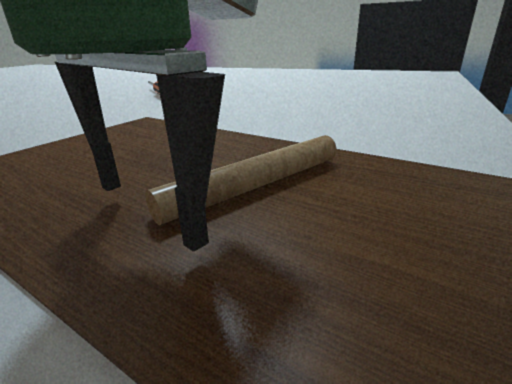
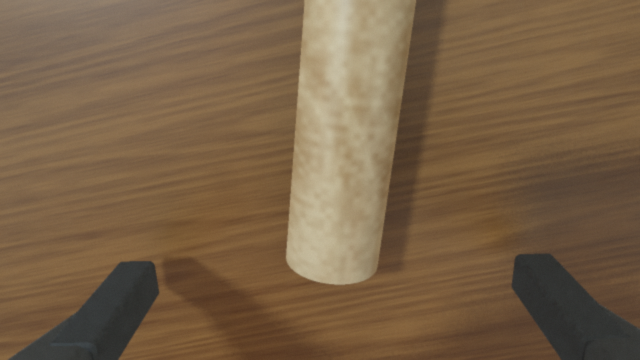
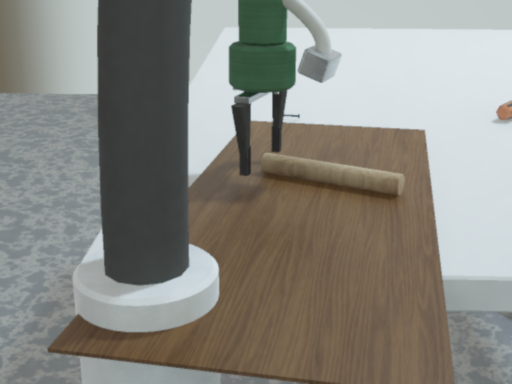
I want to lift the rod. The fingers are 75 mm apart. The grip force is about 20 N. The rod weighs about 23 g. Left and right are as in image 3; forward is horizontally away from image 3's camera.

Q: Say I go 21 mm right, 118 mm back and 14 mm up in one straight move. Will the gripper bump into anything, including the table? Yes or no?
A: Yes
